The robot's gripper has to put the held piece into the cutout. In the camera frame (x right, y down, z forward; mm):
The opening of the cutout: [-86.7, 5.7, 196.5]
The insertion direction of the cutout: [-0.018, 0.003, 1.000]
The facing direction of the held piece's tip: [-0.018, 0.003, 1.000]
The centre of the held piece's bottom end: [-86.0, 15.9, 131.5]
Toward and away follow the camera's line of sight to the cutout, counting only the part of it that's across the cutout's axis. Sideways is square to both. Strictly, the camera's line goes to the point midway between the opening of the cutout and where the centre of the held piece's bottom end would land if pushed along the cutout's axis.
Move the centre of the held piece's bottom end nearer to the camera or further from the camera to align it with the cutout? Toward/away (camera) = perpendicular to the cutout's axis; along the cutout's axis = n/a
Nearer
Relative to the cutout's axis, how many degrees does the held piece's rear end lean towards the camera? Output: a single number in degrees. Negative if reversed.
0.0
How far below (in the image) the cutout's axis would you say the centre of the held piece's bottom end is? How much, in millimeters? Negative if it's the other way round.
10.2
